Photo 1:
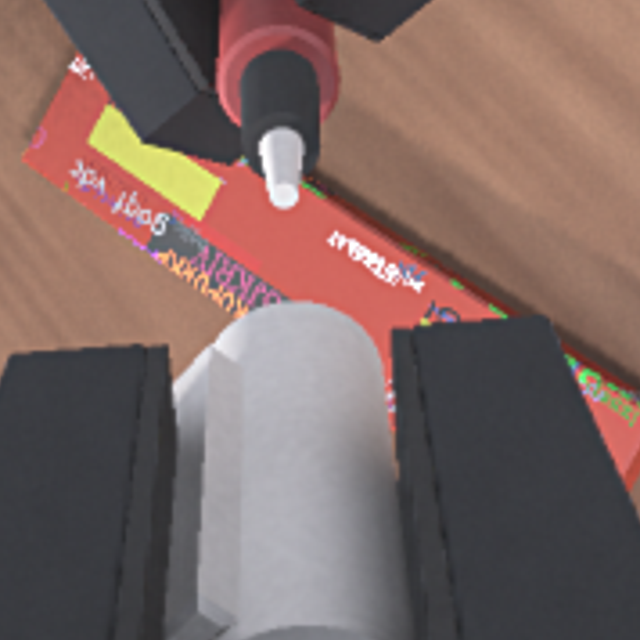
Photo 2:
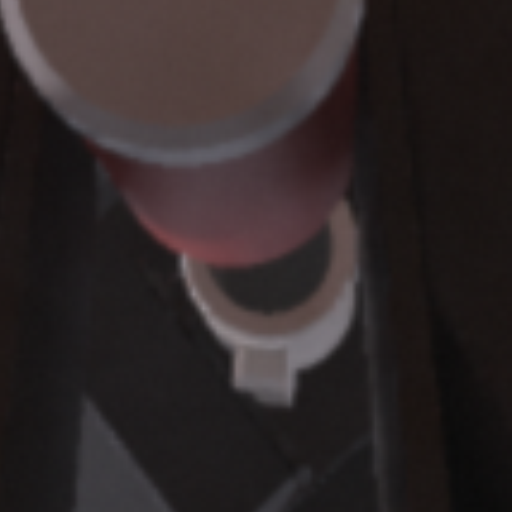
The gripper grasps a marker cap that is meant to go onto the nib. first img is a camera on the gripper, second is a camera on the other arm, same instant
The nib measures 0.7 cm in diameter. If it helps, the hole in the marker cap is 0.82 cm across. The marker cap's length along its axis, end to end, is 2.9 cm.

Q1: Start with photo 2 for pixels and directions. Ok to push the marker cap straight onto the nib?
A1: Yes. It's lined up and straight, so guide it straight on.

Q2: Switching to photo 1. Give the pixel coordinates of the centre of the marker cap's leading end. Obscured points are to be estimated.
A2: (293, 377)

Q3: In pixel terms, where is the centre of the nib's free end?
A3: (284, 195)

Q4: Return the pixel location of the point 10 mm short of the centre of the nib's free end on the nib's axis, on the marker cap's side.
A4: (286, 260)

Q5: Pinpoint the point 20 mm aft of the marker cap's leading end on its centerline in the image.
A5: (300, 592)

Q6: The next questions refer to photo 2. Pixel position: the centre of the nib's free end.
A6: (254, 199)

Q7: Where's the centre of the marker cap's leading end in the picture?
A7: (268, 246)

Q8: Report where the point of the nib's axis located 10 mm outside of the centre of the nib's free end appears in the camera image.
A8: (261, 222)

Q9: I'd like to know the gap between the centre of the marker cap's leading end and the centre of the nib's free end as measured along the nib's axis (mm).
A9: 24.6 mm

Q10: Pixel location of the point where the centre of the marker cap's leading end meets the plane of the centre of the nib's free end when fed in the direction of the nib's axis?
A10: (253, 195)

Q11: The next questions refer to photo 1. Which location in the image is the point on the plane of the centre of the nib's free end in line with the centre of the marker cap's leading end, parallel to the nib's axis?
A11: (285, 198)
